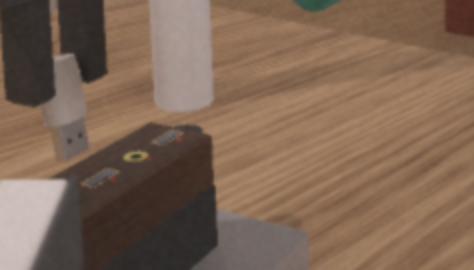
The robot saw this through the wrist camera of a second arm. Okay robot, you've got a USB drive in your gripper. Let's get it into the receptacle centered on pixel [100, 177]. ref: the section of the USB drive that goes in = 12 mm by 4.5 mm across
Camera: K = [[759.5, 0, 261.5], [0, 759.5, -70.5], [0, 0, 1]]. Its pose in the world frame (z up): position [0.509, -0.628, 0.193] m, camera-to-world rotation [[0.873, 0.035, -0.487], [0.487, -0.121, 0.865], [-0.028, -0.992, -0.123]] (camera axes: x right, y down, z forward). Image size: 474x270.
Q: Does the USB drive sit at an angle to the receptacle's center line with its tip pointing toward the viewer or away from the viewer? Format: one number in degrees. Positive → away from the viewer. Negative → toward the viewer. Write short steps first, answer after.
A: If it were straight, the USB drive would be seen about 68° from end-on
It's seen about 75° from end-on
Its upper end leans 75 - 68 = 7° away from the viewer, so its tip points toward the viewer
Final answer: -7

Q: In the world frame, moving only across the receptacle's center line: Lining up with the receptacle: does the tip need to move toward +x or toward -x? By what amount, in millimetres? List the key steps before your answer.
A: Move to the right ≈ 8.5 mm, along [0.73, 0.69, 0.00]
Move away from the viewer ≈ -4.5 mm, along [-0.69, 0.73, 0.00]
x: 8.5 × 0.73 + -4.5 × -0.69 = 9.3 mm
Final answer: 9.3 mm +x

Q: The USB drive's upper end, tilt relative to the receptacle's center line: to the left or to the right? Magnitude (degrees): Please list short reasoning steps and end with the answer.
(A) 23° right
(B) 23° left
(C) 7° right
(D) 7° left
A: Tip at (73, 154)
30 mm back along its center line: (56, 68)
If it were straight, that would be at (68, 68)
The difference has a component of 11.6 px to the left
At about 3.08 px/mm, that's 11.6 / 3.08 = 3.8 mm
Its upper end leans asin(3.8 / 30) = 7° that way, so its tip points to the right
Final answer: D

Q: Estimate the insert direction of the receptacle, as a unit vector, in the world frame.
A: [0.00, 0.00, -1.00]

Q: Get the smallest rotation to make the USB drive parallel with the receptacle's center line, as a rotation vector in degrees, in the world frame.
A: [0, 10, 0]
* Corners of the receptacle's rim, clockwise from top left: (81, 183), (107, 168), (118, 171), (93, 187)
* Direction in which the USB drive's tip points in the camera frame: [0.18, 0.98, 0.03]
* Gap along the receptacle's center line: 7.4 mm
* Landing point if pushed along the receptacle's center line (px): (74, 175)
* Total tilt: 10°
